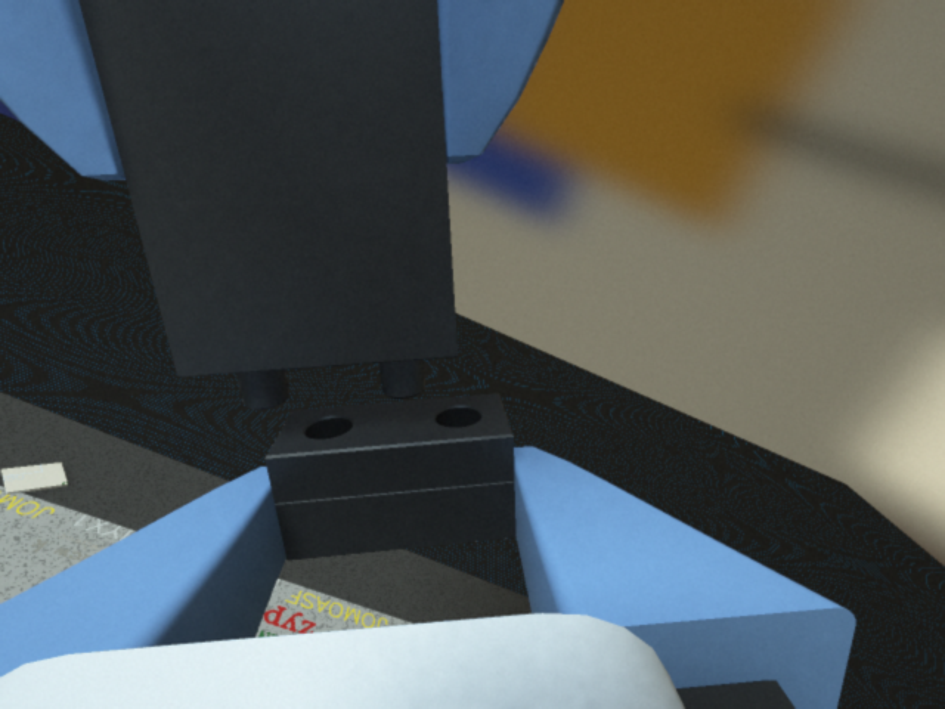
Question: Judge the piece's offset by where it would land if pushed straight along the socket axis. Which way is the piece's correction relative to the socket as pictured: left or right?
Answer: Right
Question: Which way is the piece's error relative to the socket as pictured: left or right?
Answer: Left
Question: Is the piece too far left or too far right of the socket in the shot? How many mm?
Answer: Left, 10 mm
